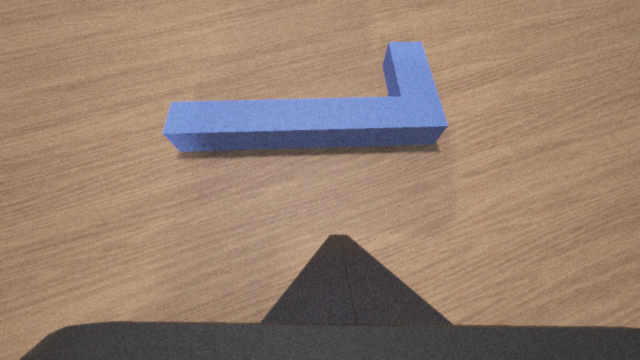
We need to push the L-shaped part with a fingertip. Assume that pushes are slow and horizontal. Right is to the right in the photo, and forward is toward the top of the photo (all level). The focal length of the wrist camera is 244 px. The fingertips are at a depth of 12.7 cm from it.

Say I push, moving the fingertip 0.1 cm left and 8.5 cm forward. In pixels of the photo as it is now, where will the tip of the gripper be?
[333, 108]

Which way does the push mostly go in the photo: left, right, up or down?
up

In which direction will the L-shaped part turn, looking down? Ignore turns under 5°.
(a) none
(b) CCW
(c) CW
a

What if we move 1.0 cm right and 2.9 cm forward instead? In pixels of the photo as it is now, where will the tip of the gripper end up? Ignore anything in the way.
[355, 185]

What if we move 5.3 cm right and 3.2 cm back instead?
[453, 307]
